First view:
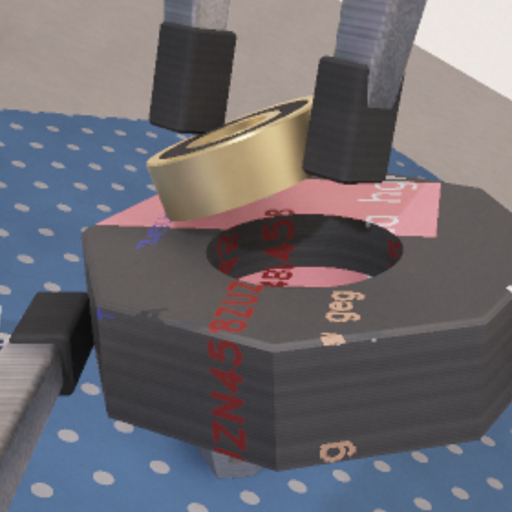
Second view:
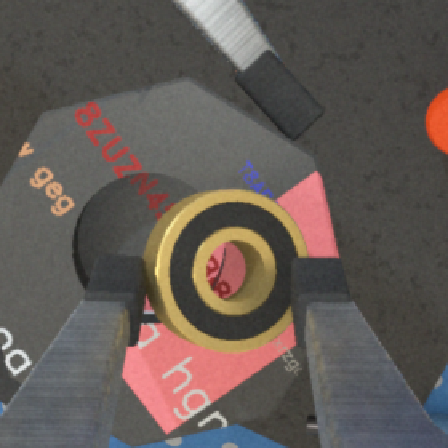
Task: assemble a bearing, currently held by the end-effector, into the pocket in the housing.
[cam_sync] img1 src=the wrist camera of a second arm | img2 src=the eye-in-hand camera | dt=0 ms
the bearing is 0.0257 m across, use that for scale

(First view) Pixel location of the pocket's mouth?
(304, 248)

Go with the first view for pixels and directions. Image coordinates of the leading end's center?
(254, 184)

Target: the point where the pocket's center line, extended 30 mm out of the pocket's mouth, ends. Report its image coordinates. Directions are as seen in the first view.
(300, 17)

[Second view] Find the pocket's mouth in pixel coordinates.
(148, 249)

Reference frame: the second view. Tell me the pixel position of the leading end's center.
(217, 269)

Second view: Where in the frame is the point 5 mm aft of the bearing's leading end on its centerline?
(228, 270)

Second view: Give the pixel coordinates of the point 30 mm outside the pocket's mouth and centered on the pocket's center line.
(135, 284)

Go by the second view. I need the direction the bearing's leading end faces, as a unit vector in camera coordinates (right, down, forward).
[-0.32, -0.06, 0.95]

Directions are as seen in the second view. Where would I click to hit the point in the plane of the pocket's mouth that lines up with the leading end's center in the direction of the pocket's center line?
(217, 263)

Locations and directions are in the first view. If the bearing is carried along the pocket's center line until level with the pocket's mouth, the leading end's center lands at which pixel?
(256, 222)

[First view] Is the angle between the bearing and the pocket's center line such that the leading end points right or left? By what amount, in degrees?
19 deg right

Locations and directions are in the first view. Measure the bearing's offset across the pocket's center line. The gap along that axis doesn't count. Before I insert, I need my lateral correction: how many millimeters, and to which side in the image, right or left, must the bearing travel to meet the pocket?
6 mm, right

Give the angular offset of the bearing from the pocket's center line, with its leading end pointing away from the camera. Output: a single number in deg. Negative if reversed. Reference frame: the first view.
-9

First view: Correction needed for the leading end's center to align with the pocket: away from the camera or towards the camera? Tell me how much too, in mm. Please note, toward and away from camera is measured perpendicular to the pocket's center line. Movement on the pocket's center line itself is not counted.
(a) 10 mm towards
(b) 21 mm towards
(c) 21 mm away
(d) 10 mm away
a

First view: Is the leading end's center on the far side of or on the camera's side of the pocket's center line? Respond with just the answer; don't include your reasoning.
Far side
